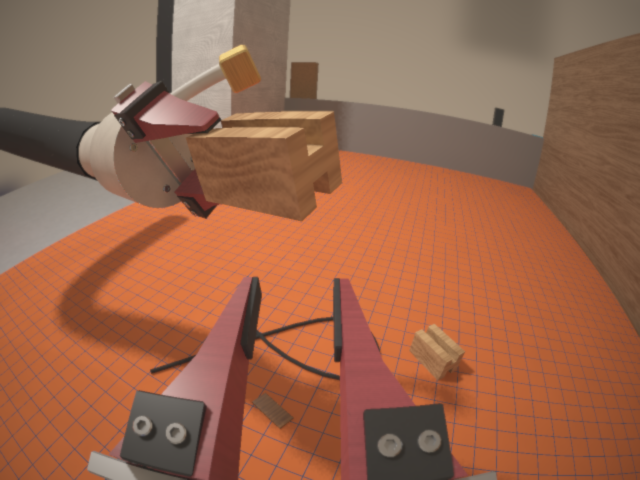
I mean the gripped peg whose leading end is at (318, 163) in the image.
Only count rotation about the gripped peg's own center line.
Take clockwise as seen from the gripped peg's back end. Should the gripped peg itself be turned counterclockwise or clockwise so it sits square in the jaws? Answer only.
clockwise
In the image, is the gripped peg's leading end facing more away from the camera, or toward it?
toward
